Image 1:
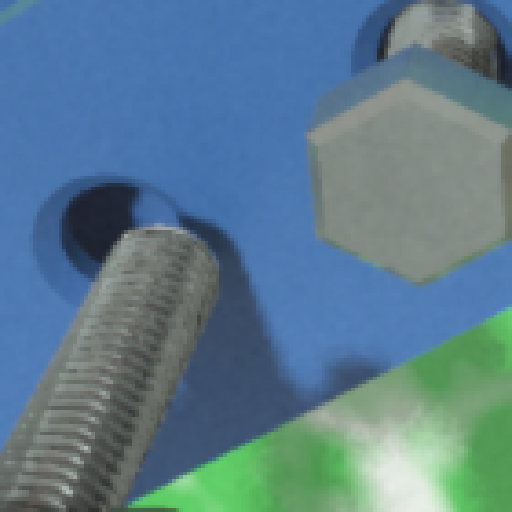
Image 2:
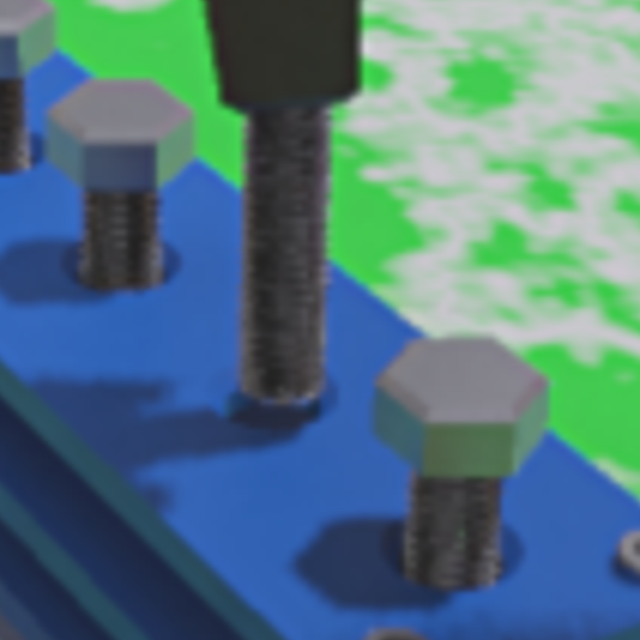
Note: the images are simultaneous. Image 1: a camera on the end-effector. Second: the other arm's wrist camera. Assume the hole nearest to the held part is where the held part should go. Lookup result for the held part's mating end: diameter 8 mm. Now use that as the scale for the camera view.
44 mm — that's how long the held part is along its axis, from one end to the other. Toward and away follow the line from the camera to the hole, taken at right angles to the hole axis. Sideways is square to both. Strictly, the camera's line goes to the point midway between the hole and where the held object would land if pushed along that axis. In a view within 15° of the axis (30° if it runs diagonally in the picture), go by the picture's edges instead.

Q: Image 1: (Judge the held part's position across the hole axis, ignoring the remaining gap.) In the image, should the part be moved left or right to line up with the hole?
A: Left
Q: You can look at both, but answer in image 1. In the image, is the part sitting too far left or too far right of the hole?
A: Right
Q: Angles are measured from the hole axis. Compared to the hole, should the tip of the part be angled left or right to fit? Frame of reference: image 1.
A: Left.
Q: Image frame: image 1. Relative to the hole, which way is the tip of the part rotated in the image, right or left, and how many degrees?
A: Right, 2 degrees
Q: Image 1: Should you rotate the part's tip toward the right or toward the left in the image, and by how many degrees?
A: Toward the left, 2°
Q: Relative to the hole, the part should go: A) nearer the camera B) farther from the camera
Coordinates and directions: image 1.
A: B
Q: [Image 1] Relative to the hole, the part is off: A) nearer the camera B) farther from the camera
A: A
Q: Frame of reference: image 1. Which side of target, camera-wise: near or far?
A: Near.
